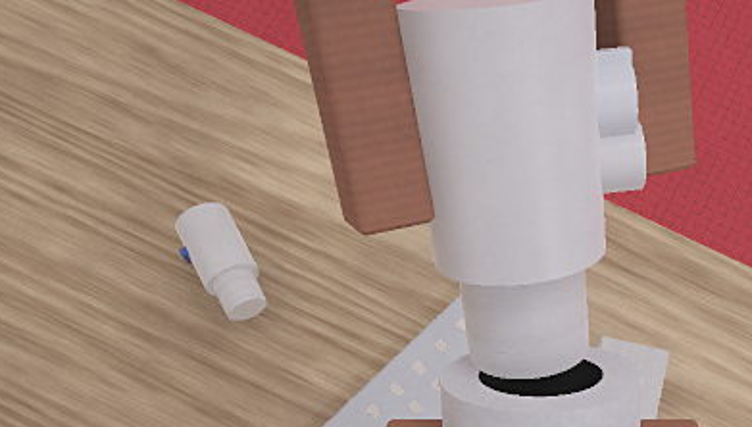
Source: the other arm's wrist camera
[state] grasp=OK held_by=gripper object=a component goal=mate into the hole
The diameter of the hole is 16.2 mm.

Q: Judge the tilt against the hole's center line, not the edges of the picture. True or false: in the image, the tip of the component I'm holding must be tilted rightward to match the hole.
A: False
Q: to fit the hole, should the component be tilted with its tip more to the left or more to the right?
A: left
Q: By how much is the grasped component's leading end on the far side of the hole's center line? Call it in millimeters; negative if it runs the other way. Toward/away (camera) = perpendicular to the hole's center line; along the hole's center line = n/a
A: 3.7
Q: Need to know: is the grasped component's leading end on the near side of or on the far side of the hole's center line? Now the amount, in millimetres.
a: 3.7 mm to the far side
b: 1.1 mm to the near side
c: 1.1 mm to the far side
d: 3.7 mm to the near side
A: a
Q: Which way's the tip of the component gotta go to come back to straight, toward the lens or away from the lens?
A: Toward
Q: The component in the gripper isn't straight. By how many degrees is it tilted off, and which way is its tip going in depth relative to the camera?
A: 7°, tip away from the camera
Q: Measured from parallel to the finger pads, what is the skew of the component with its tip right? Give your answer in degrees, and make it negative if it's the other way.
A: -1
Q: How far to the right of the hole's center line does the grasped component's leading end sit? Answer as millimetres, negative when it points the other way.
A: -1.4
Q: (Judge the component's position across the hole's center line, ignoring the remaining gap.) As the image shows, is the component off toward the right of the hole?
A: No
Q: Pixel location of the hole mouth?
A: (540,373)
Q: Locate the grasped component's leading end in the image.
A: (529,352)
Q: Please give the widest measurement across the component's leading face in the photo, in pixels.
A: 113 px
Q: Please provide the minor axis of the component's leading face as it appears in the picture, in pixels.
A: 49 px
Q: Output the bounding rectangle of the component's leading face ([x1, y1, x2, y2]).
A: [473, 329, 586, 379]
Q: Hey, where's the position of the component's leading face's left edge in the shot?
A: (473,357)
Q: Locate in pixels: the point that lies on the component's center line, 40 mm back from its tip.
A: (496,18)
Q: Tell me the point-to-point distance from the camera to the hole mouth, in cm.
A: 11.7 cm
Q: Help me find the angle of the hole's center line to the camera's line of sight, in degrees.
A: 70 degrees
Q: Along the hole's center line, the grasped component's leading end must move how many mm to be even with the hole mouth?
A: 1.6 mm
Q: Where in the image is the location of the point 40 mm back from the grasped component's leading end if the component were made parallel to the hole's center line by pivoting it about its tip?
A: (523,14)
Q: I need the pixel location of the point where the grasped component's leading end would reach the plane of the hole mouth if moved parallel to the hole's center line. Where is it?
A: (530,364)
